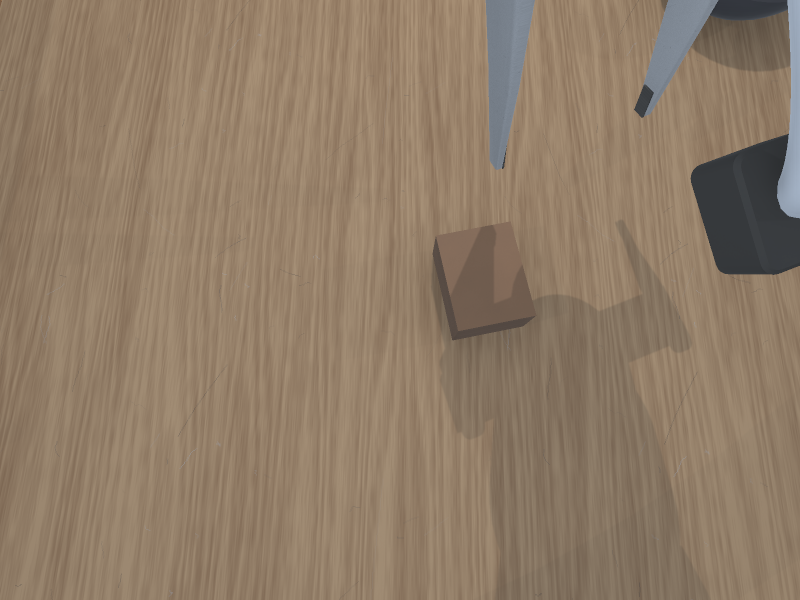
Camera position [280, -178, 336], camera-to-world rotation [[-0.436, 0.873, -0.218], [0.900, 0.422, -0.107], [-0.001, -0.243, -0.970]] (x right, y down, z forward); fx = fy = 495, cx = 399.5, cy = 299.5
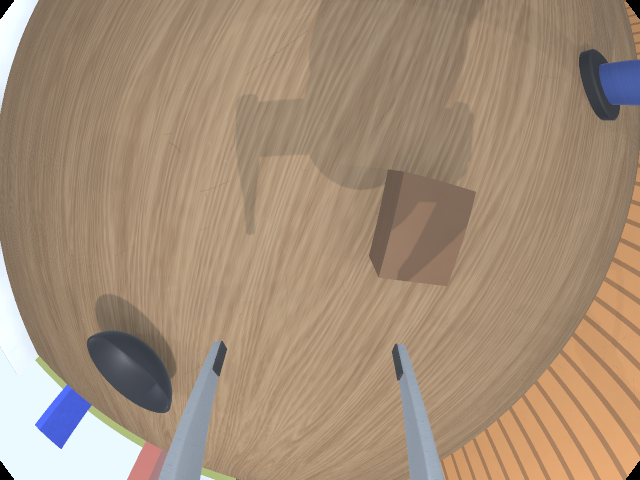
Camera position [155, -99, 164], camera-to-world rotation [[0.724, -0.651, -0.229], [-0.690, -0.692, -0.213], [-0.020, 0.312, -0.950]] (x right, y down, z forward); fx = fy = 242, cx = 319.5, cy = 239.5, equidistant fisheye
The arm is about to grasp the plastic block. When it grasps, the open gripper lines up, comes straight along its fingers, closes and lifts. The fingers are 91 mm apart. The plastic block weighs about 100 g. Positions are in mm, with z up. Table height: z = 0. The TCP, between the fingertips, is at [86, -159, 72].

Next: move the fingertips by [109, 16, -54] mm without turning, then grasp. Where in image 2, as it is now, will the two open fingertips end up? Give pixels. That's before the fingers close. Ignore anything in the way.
[347, 170] and [476, 178]

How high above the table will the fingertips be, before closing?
17 mm

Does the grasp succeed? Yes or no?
Yes

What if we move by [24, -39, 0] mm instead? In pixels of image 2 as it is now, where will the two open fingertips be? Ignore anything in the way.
[306, 366] and [458, 353]

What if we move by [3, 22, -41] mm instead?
[223, 280] and [362, 282]

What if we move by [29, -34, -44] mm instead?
[310, 312] and [435, 306]

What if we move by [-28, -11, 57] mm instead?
[184, 449] and [376, 468]

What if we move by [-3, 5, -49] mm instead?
[240, 298] and [369, 299]

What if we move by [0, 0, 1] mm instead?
[224, 346] and [393, 348]

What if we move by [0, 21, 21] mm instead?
[178, 346] and [377, 358]

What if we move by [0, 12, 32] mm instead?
[183, 373] and [394, 385]
